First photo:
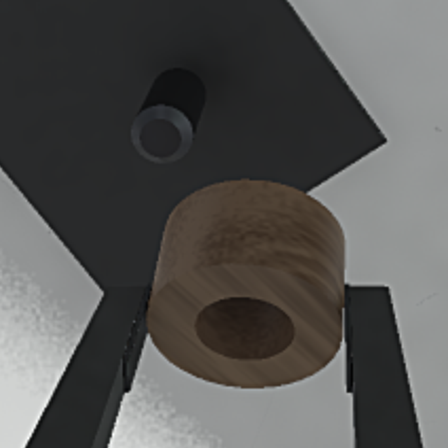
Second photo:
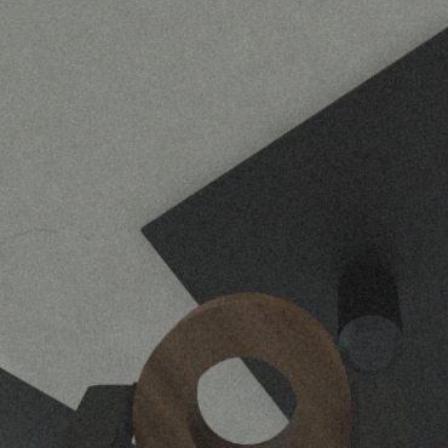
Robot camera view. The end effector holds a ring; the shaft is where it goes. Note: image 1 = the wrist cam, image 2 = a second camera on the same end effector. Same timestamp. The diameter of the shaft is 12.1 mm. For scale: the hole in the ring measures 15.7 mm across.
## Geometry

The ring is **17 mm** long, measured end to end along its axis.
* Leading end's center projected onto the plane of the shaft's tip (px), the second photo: (259, 311)
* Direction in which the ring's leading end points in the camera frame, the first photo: [0.03, -0.59, 0.81]
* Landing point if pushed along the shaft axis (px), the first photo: (264, 175)
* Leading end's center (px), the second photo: (247, 392)
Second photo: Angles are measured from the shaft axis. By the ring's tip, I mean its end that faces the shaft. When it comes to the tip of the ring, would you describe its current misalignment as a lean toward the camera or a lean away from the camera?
Away
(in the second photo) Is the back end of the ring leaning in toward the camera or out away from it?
toward
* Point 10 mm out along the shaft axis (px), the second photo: (373, 379)
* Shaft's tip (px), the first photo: (160, 138)
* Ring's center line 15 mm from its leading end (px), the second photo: (243, 410)
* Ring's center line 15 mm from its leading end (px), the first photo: (246, 316)
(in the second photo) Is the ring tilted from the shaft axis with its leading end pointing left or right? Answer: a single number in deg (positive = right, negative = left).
-1
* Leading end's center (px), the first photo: (255, 243)
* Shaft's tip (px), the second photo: (371, 350)
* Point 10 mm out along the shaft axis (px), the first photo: (151, 159)
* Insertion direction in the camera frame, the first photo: [0.00, -0.26, 0.96]
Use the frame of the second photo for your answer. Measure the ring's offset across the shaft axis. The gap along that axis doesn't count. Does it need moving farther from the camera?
Yes.
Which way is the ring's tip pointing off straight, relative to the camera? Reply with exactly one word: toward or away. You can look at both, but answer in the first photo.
toward
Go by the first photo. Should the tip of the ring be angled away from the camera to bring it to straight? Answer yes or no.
yes
